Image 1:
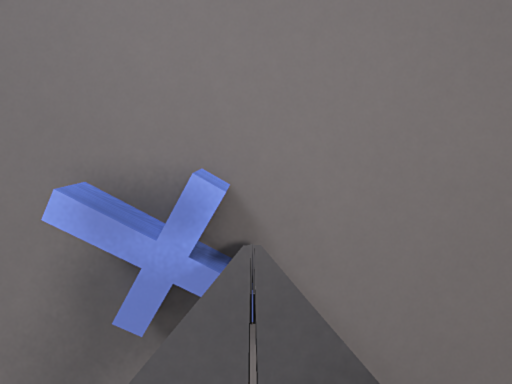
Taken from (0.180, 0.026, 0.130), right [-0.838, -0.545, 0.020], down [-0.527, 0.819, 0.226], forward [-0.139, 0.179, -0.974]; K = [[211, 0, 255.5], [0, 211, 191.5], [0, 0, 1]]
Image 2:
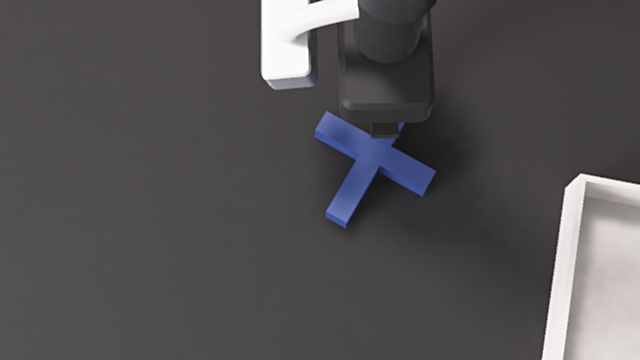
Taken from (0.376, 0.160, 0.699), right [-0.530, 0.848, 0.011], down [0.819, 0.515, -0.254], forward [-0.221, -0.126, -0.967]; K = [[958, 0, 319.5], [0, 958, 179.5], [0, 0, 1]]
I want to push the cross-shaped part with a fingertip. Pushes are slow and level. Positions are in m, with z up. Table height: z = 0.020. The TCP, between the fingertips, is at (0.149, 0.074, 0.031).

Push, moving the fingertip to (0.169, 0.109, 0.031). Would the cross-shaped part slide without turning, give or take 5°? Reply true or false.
false
